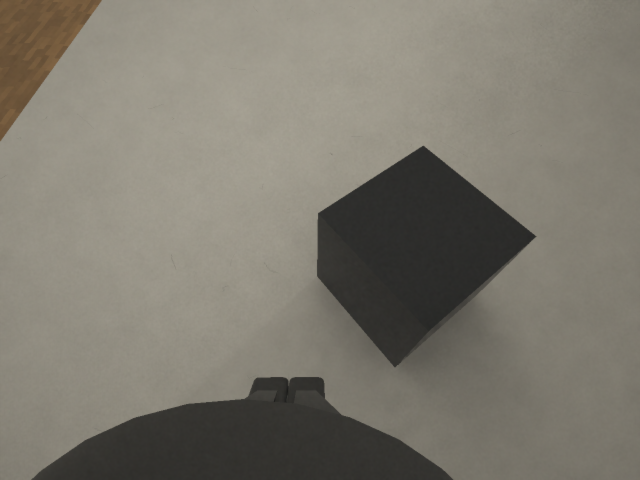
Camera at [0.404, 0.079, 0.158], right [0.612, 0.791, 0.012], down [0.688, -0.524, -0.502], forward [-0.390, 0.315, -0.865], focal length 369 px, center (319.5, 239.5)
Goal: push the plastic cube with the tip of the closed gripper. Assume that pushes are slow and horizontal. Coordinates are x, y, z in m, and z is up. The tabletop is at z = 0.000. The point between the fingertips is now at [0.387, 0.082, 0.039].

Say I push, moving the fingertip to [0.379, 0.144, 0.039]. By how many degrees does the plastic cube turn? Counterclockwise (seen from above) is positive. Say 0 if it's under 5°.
23

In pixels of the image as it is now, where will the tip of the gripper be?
[416, 262]
